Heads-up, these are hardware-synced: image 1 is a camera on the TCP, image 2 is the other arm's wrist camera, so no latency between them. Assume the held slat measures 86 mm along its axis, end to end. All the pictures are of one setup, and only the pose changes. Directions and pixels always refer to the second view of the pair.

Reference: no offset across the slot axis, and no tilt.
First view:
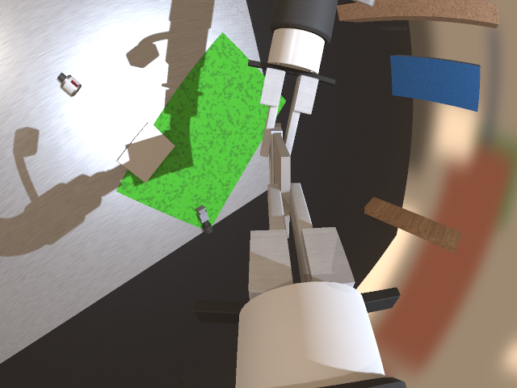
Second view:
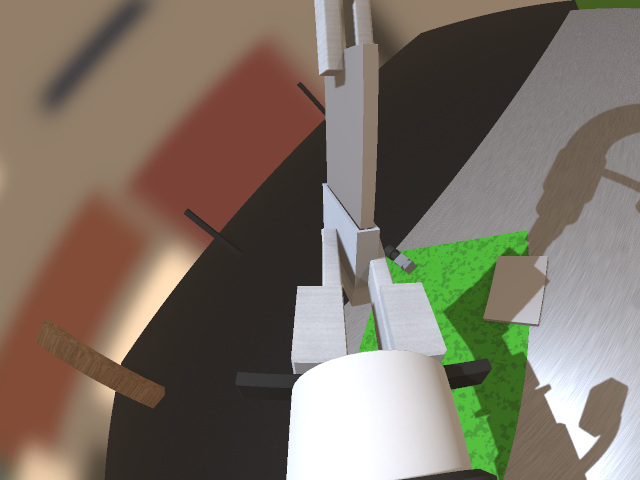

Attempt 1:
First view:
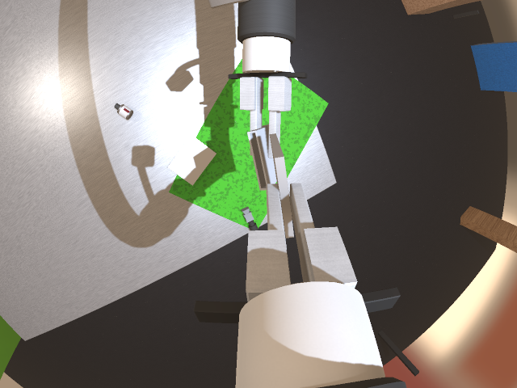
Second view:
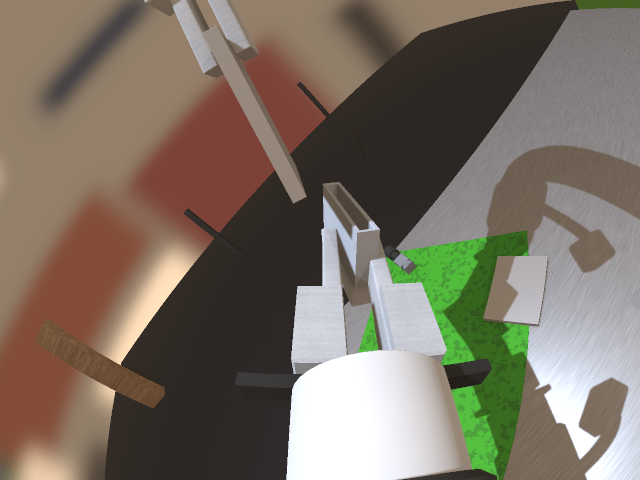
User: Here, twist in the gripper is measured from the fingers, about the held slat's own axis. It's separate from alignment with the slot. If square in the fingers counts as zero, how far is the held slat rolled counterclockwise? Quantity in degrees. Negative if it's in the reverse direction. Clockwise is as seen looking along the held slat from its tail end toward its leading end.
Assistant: 7

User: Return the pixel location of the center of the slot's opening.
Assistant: (346, 202)

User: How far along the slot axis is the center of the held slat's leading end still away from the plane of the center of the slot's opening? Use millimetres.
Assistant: 15.4 mm

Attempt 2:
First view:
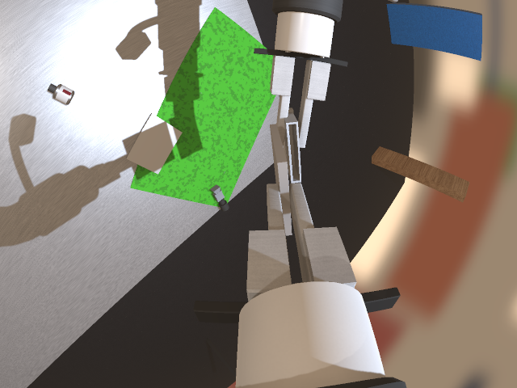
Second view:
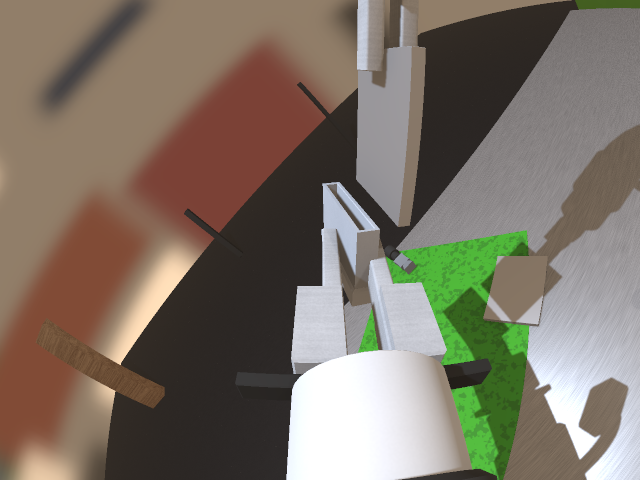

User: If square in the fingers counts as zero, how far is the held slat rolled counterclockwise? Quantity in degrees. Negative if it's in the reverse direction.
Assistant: 5

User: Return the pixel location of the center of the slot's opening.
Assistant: (346, 202)

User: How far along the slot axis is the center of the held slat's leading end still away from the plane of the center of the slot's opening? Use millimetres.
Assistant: 1.4 mm

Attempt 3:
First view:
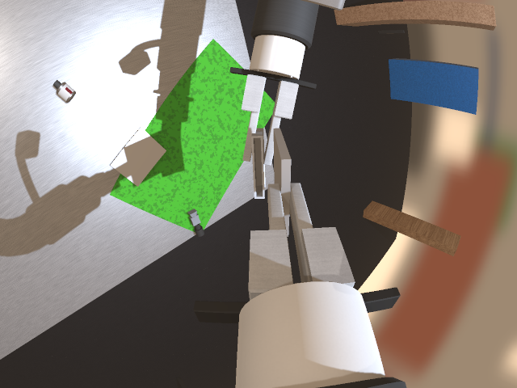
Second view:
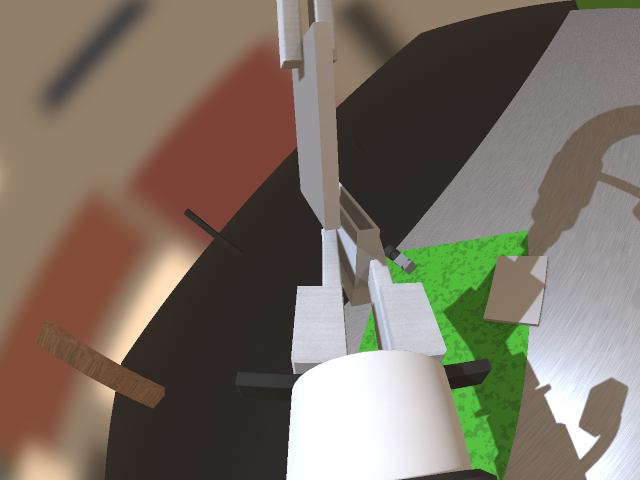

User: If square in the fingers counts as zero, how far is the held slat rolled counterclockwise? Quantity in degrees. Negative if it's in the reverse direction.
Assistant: 0

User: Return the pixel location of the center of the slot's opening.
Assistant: (346, 202)

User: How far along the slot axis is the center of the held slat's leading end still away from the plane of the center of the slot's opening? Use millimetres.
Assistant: 5.0 mm
